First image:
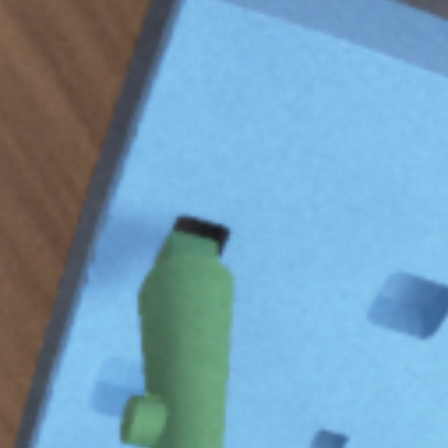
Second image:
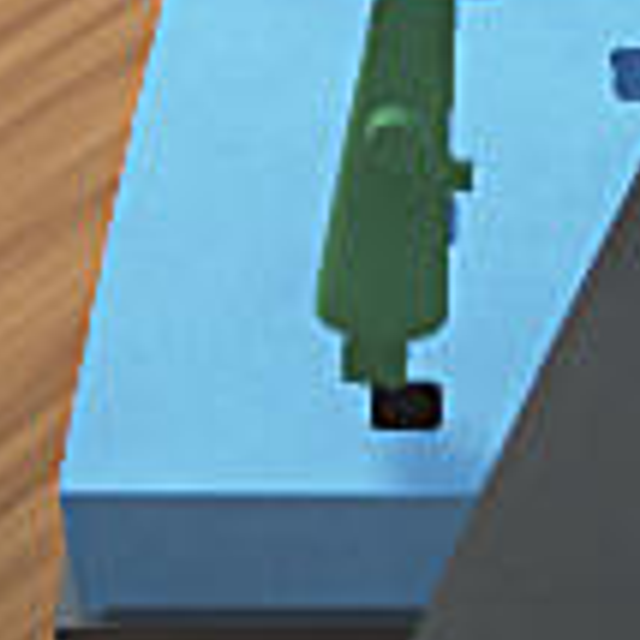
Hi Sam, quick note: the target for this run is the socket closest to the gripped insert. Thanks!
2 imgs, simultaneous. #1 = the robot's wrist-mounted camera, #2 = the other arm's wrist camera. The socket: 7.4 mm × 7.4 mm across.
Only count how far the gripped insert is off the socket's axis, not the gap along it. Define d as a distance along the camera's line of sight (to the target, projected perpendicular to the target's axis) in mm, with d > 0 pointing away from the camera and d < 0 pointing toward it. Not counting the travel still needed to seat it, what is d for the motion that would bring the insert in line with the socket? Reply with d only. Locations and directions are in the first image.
3
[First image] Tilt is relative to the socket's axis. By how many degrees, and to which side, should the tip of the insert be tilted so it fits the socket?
5.7° to the right
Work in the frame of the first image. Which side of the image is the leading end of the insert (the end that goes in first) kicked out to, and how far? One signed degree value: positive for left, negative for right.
5.7°
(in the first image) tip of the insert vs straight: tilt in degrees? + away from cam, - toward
-5.6°
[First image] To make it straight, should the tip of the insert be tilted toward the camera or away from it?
The tip should be tilted 5.6° away from the camera.
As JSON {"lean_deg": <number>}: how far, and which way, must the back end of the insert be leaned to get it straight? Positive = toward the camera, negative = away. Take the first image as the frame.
{"lean_deg": 5.6}
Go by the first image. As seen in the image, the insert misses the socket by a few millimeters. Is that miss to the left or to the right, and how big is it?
To the left, 1 mm
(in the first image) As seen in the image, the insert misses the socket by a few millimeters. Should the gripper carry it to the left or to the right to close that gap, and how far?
To the right, 1 mm
